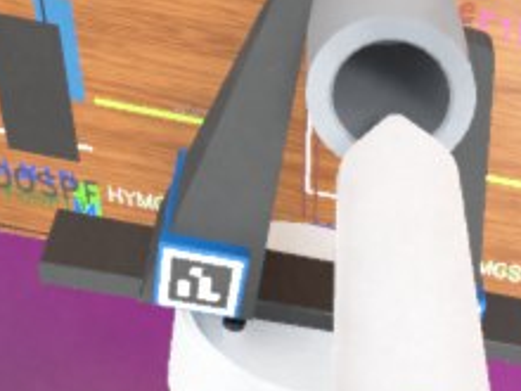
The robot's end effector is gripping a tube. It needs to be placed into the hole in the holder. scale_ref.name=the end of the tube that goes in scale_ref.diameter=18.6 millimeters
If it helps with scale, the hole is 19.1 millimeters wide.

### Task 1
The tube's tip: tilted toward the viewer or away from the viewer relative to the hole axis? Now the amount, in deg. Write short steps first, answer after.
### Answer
If it were straight, the tube would be seen about 30° from end-on
It's seen about 29° from end-on
Its tail end leans 30 - 29 = 1° toward the viewer, so its tip points away from the viewer
=> Away, 1°

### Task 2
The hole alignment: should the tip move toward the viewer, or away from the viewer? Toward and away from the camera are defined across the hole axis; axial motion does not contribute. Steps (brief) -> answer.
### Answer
Tip at (395, 127), hole at (391, 99)
Gap along the axis ≈ 0.2 mm
Pushed straight in, it lands at (395, 126)
Its miss has a component of 27.0 px away from the viewer
Scale that way ≈ 5.62 px/mm
Offset = 27.0 / 5.62 = 4.8 mm
=> Toward

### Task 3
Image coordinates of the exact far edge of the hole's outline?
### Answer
(396, 151)

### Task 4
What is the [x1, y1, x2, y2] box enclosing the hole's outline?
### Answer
[332, 42, 450, 152]

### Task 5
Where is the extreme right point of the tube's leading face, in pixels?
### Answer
(409, 126)
